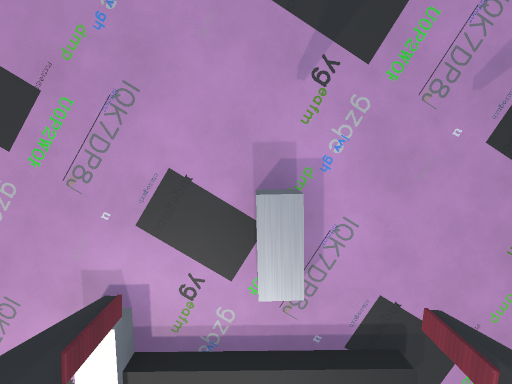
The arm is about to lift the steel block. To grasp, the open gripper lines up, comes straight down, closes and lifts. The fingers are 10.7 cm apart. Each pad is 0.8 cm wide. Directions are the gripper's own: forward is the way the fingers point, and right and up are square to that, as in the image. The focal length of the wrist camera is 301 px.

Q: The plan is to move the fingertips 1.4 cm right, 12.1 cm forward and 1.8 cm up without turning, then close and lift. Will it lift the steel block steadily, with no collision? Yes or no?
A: Yes

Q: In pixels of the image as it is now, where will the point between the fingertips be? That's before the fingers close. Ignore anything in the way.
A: (282, 208)

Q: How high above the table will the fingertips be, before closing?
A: 1.3 cm
